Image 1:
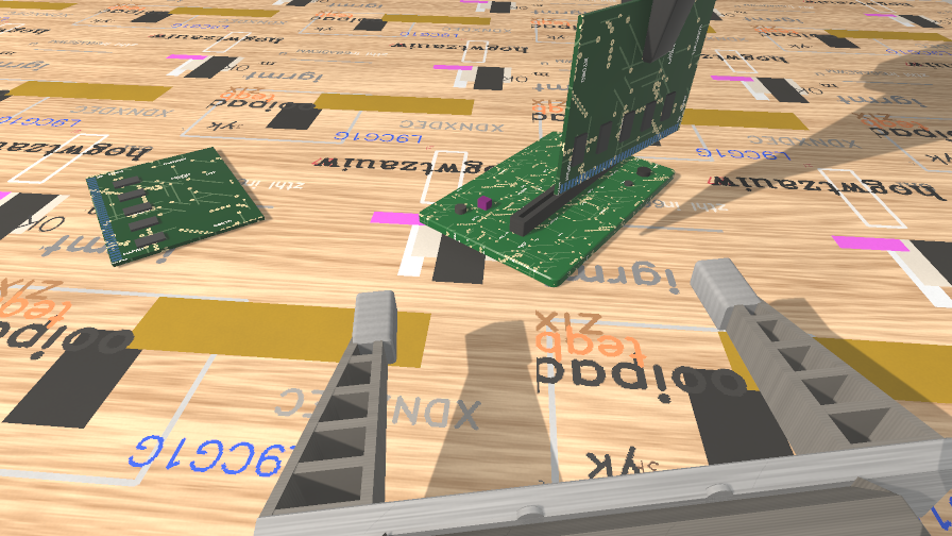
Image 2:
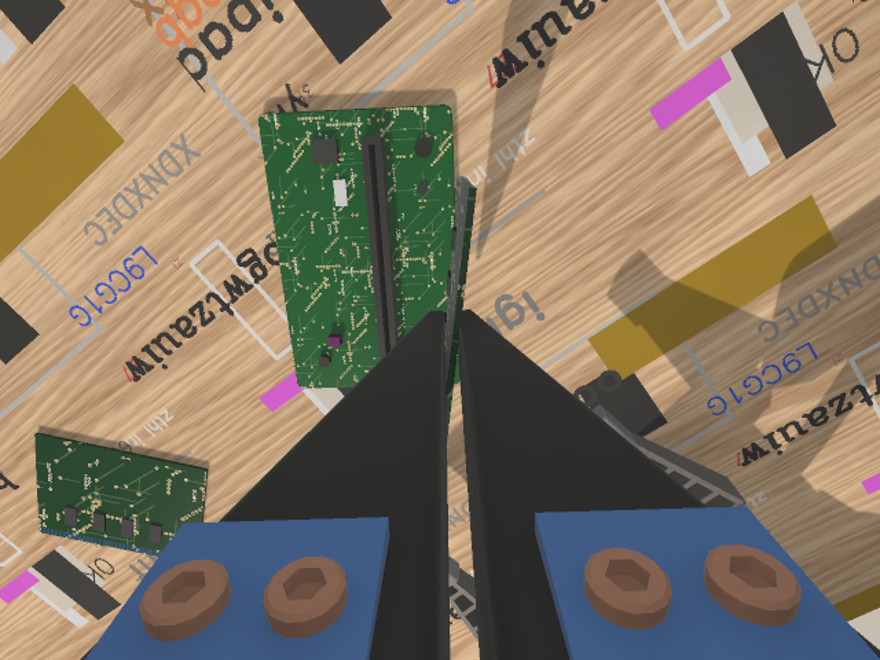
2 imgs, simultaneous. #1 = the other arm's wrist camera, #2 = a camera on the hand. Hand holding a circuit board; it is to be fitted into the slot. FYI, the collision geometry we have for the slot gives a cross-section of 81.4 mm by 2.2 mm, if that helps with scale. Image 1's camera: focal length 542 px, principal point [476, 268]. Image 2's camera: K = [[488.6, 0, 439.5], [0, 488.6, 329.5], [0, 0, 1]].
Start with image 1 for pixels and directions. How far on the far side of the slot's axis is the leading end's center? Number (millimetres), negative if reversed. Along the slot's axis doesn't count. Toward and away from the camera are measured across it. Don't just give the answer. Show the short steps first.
Image 1: leading end at [622, 159], slot at [572, 179]
Image 2: leading end at [449, 299], slot at [380, 256]
Let g be the gap along the axis, d the offset away from image 1's camera, and s the offset to the right in image 1
s ≈ 19.2 mm
In image 1 it looks 9.9 mm out along the axis: 0.88 g + 0.48 d - 0.02 s = 9.9
In image 2 it looks 27.5 mm across the axis (right is positive): -0.91 d + 0.4 s = 27.5
Solving: g = 23.6 mm, d = -21.8 mm
Answer: -21.8

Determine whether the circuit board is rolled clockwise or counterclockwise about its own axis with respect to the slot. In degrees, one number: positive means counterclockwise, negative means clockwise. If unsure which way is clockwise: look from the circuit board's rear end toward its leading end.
-8

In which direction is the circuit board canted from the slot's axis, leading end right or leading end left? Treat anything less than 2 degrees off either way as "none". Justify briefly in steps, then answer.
Leading end at [622, 159]
30 mm back along its center line: [639, 83]
If it were straight, that would be at [638, 82]
The difference has a component of 1.4 px right
At about 2.89 px/mm, that's 1.4 / 2.89 = 0.5 mm
Its rear end leans asin(0.5 / 30) = 1° that way, so its leading end points left
Answer: none

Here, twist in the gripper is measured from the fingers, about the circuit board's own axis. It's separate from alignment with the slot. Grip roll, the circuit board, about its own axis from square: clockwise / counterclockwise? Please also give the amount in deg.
Clockwise, 8 degrees
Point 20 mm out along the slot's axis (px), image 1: [578, 138]
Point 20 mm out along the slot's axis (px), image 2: [372, 267]
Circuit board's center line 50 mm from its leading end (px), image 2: [451, 353]
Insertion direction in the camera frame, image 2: [0.03, -0.32, 0.95]
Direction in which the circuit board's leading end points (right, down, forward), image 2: [0.01, -0.33, 0.94]
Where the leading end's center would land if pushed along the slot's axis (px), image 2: [449, 283]
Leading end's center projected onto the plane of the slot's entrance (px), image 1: [612, 210]
